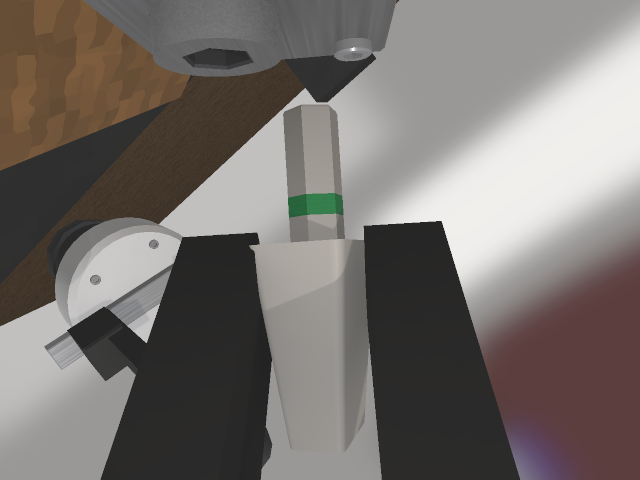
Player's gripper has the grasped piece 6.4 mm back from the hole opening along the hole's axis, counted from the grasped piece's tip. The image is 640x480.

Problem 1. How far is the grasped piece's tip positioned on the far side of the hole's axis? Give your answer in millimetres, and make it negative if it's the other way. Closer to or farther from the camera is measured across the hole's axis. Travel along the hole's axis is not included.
3.8

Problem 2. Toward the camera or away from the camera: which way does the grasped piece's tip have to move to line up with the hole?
toward

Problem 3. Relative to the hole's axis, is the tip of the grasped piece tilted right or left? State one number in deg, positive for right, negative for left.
0.9

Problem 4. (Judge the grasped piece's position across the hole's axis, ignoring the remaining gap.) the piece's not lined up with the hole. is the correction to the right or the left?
to the left

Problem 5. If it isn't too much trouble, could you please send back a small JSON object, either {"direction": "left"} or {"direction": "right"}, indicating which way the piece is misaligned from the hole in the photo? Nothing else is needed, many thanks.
{"direction": "right"}

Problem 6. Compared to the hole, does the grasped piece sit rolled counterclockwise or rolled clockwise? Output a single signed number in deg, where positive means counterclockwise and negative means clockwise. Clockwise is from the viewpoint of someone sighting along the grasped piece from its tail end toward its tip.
14.6

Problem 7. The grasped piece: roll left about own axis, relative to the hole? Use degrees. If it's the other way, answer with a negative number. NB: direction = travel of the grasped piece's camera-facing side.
14.6

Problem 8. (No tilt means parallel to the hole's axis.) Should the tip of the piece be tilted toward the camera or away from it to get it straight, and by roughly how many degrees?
Toward the camera, 5.7°

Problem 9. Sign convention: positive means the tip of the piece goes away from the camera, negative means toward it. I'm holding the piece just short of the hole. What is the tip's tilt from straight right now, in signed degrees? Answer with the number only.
5.7

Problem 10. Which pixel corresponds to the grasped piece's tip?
(310, 111)

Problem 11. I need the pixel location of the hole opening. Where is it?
(219, 59)

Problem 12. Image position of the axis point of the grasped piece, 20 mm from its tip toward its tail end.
(319, 256)

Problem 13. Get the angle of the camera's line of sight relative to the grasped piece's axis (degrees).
73.5

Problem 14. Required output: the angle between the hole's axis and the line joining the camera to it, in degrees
73.4

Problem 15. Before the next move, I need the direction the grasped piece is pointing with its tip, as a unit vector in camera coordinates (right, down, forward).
[-0.06, -1.00, 0.03]

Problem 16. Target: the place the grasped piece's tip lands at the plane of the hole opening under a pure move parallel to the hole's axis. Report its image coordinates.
(307, 64)

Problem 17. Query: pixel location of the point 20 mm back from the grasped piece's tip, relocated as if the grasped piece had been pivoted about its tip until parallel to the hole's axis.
(320, 255)
